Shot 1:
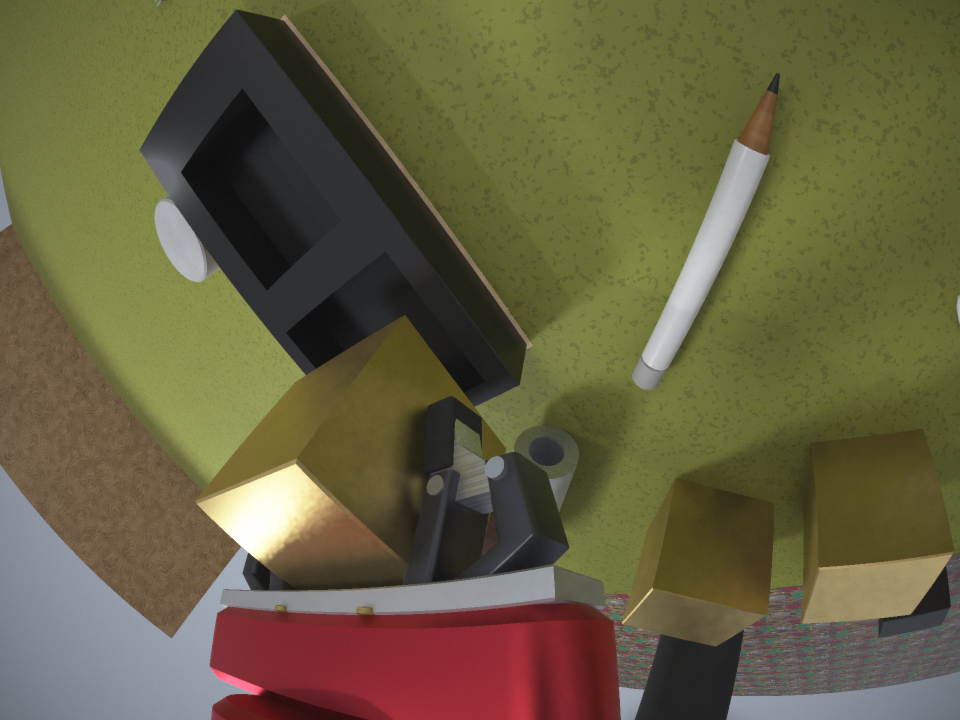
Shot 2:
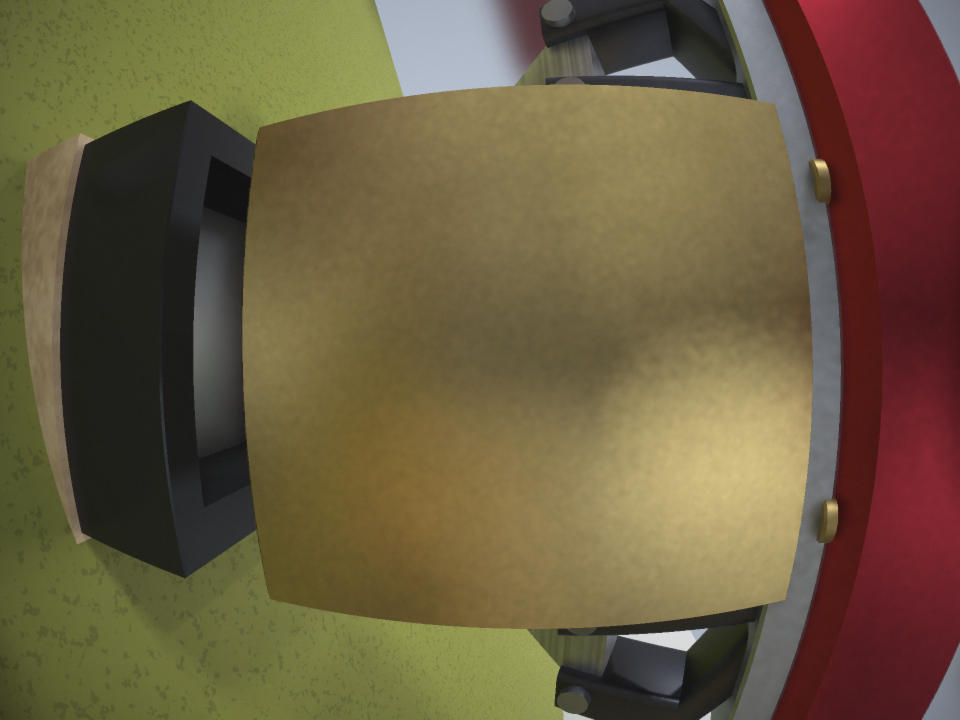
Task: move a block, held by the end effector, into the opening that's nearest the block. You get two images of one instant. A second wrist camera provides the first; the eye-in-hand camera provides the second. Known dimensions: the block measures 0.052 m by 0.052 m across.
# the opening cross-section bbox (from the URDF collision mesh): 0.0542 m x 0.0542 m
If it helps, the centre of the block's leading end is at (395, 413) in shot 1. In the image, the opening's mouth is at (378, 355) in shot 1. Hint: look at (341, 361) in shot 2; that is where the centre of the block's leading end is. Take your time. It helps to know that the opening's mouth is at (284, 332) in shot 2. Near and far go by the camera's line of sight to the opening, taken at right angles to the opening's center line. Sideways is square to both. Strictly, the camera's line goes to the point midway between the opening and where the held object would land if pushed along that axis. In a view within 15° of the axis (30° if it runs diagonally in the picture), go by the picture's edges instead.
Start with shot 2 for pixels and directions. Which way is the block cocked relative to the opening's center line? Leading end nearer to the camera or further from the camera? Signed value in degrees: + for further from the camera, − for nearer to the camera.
1
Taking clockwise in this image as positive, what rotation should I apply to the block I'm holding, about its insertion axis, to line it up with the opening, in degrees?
-2°
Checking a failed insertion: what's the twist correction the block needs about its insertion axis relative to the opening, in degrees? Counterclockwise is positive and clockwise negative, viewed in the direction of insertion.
2°
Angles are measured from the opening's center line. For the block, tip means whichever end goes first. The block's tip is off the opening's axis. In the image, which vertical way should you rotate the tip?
Up
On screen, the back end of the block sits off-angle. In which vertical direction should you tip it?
Down
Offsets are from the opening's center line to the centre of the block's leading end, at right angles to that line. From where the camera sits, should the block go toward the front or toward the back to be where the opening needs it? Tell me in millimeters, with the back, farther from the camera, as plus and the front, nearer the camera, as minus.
+14.4 mm
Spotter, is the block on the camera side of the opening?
Yes
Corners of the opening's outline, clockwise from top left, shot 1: (285, 332), (385, 251), (485, 381), (375, 436)
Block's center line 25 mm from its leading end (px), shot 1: (364, 469)
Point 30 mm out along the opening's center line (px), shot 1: (342, 405)
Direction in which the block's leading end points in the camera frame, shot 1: [0.21, -0.53, 0.82]
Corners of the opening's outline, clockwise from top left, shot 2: (211, 155), (343, 231), (338, 438), (204, 507)
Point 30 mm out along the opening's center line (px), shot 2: (428, 334)
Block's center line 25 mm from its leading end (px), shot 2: (503, 357)
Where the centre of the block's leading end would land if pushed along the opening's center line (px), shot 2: (241, 358)
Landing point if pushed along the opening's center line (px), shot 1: (413, 381)
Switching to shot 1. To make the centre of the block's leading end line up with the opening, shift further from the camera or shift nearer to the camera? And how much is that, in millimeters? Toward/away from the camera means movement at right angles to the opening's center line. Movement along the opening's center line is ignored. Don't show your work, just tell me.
1.2 mm nearer
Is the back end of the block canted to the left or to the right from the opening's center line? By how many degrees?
1° left
